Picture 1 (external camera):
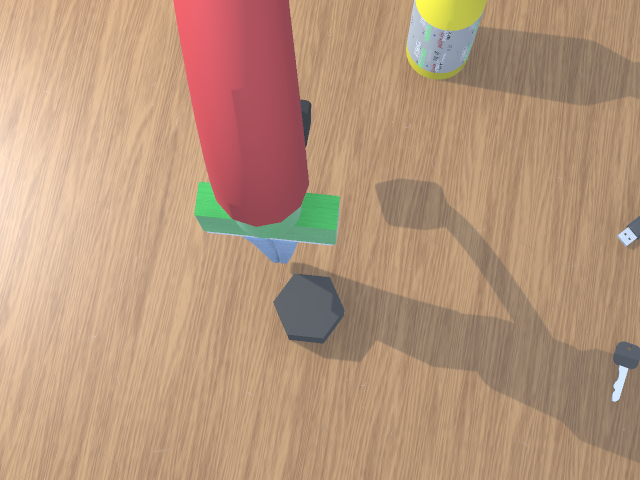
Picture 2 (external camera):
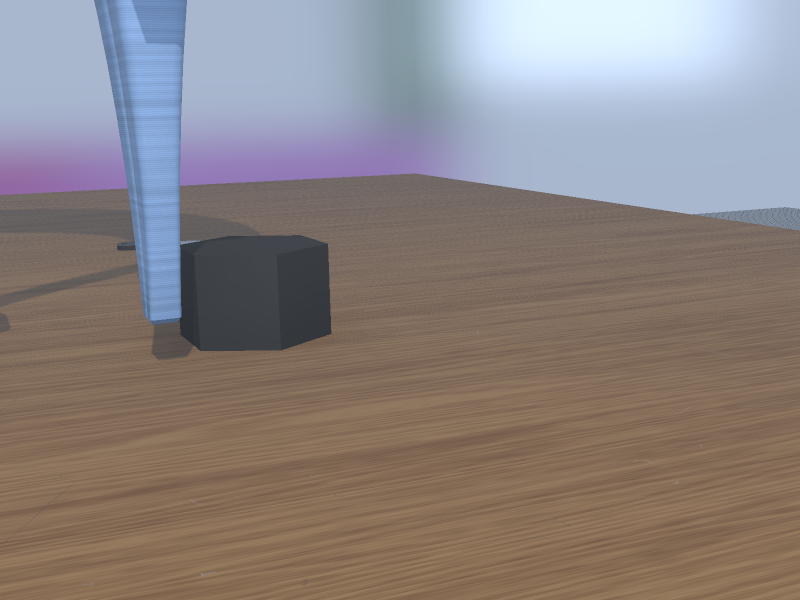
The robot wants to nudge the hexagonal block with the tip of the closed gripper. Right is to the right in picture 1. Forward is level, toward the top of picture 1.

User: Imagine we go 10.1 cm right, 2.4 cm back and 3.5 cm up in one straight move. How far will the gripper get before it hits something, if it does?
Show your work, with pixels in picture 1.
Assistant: Path of the gripper's tip: [280, 257] to [402, 277]
Height above the table: 1.6 cm to 5.1 cm
Nothing is in the way.
Answer: All the way
